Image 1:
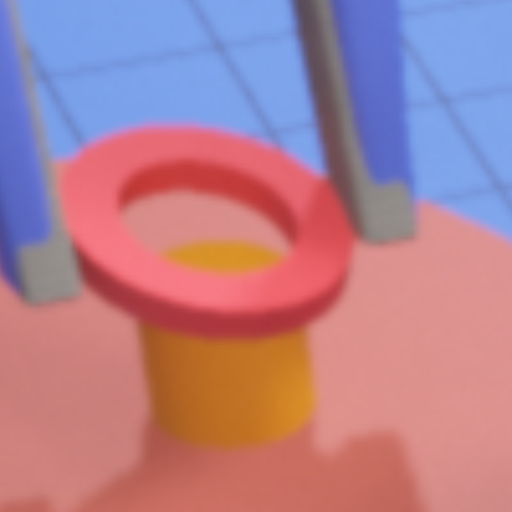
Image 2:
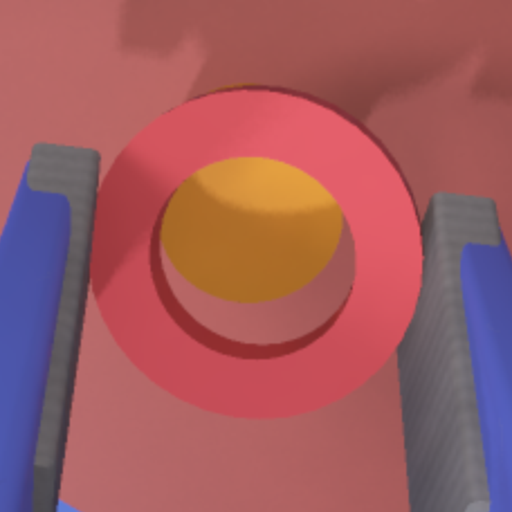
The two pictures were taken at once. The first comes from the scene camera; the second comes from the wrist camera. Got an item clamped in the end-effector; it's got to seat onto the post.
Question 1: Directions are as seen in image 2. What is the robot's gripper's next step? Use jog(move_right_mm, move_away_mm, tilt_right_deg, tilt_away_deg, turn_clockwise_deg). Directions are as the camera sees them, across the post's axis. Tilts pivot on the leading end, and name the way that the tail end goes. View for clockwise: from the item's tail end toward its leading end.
jog(-0.5, -1.2, 9, 12, 0)
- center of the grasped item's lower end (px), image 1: (202, 249)
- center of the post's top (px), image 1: (216, 284)
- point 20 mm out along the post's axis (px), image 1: (194, 133)
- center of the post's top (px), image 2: (250, 220)
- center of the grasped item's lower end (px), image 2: (258, 248)
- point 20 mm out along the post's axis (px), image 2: (259, 313)
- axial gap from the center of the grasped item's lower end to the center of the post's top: 4.3 mm
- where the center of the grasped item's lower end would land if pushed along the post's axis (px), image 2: (256, 231)
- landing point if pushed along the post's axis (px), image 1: (207, 281)
